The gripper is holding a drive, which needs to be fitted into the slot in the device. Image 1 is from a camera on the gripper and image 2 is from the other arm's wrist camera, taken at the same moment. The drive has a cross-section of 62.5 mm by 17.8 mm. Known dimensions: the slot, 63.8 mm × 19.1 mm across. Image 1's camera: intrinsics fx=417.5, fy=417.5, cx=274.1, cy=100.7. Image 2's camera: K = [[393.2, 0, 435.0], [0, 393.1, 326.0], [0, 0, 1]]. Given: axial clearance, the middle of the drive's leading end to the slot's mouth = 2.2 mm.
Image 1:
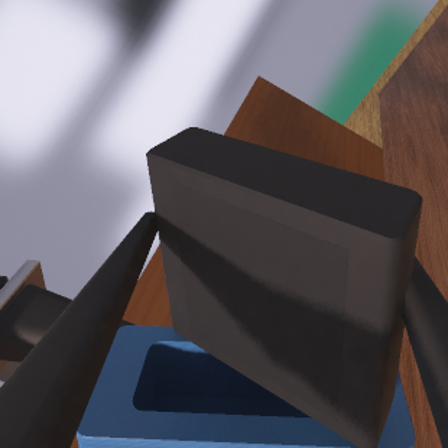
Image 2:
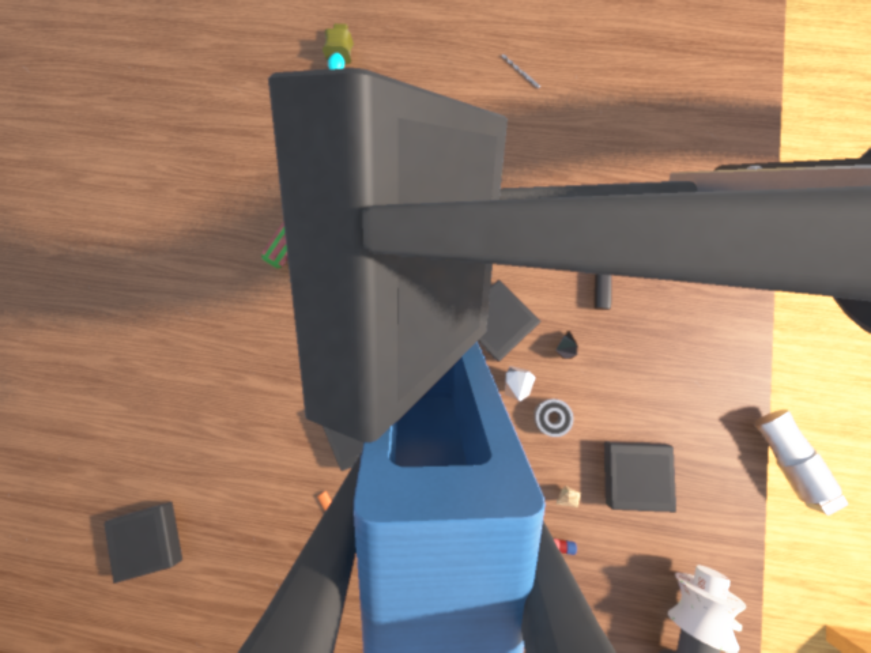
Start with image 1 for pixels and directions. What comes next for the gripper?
Tilt the drive's tail end 3° right, pivoting on its leading end. Turn it 31° counterclockwise, as seen from its tail end. Shift the drive 3.9 mm left and 4.4 mm towards the camera. Then push it straight in.
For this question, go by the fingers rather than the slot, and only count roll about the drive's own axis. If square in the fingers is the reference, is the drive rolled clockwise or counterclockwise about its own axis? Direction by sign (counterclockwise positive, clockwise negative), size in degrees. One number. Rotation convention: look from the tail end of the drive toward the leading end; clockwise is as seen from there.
-31
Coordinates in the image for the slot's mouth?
x=259, y=377
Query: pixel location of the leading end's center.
x=275, y=357
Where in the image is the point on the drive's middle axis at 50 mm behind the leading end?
x=271, y=208
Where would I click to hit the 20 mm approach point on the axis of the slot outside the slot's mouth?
x=261, y=323
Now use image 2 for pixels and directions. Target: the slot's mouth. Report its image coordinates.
x=431, y=380
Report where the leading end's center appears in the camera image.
x=414, y=366
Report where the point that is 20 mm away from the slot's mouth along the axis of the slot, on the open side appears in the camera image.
x=433, y=305
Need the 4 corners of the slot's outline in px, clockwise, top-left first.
x=397, y=334, x=455, y=334, x=495, y=465, x=387, y=467
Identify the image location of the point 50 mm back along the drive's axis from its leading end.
x=418, y=156
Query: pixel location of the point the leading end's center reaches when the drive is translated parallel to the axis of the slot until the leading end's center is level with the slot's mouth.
x=414, y=373
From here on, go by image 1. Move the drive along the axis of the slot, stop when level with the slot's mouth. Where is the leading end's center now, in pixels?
x=274, y=362
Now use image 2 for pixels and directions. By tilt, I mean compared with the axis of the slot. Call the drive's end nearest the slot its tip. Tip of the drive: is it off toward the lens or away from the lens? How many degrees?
Away from the lens, 3°
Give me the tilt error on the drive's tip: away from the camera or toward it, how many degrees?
Away from the camera, 3°
